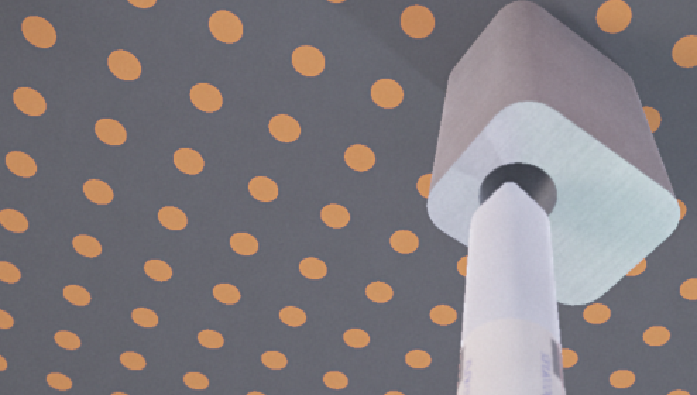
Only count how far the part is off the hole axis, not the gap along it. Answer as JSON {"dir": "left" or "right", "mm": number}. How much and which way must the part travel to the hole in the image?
{"dir": "right", "mm": 1.5}
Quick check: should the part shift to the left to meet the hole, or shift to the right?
It should shift to the right.
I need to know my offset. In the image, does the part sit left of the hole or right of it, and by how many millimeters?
Left of it, 1.5 mm
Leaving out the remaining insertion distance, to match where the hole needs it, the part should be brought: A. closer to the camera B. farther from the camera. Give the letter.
B
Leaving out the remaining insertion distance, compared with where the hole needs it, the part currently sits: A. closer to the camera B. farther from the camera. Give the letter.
A
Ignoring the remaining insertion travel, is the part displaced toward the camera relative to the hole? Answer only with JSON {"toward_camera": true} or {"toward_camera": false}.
{"toward_camera": true}
